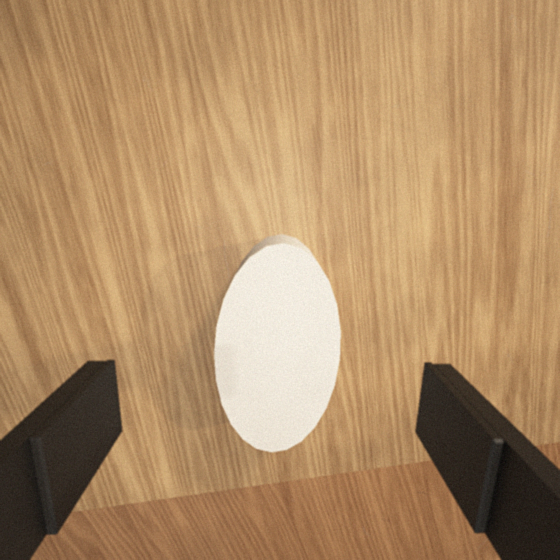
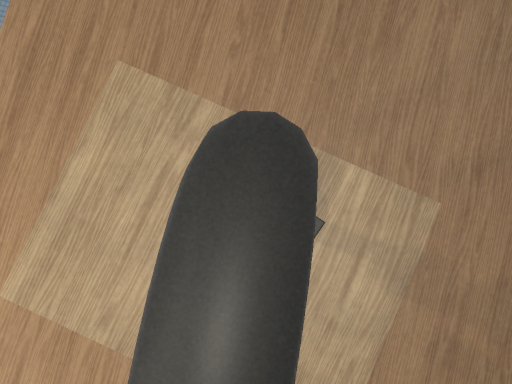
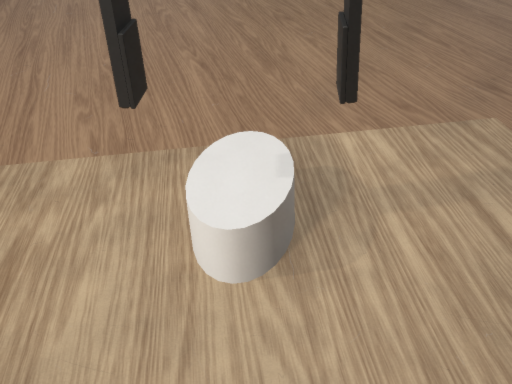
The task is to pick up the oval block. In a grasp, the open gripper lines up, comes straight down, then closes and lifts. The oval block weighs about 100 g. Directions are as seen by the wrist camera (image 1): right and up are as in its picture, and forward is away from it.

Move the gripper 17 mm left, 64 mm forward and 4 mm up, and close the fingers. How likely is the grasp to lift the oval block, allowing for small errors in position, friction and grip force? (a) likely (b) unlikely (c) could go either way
c

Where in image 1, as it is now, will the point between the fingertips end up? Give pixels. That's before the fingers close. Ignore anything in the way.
[238, 342]

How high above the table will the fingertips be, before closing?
11 mm
